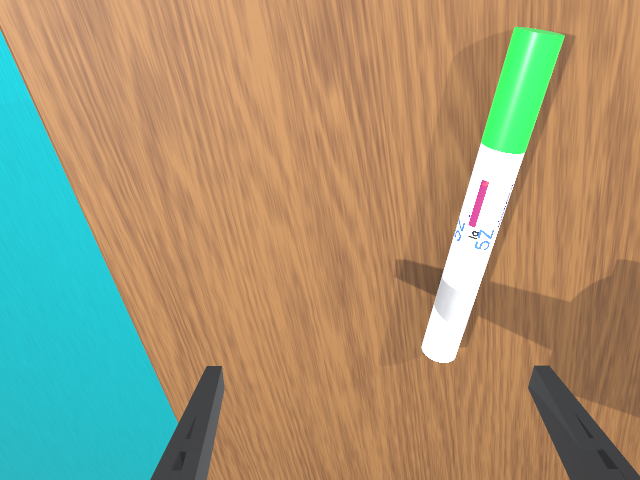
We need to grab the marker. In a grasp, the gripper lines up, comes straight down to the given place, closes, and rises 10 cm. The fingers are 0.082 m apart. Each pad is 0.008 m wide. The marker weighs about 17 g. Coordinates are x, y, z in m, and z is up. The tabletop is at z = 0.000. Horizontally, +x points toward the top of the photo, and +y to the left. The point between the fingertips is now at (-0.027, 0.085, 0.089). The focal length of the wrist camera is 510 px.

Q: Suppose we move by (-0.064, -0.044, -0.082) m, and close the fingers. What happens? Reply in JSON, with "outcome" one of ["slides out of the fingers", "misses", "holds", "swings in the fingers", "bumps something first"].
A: {"outcome": "holds"}
